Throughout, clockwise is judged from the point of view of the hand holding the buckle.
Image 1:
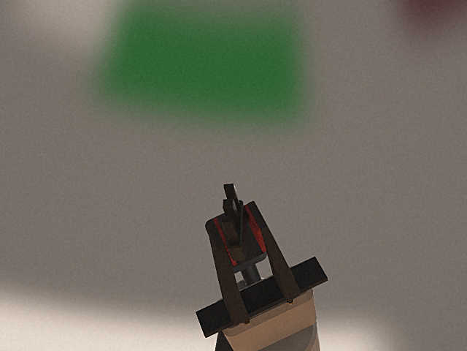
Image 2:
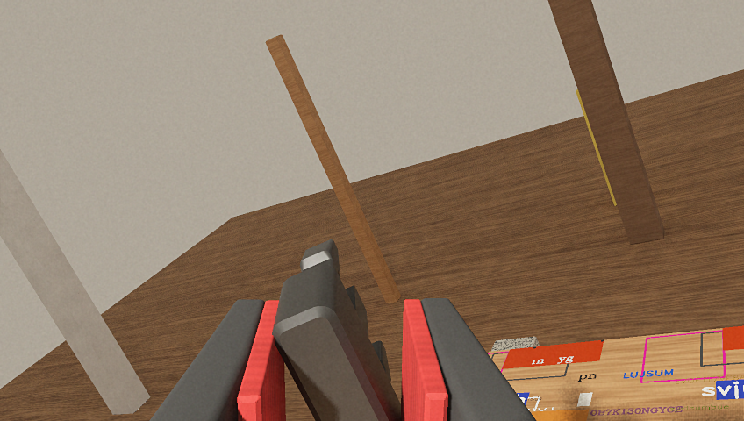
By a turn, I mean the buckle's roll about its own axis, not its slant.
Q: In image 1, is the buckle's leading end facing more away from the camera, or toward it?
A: Toward
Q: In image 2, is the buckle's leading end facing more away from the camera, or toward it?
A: Away
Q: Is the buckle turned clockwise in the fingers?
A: No
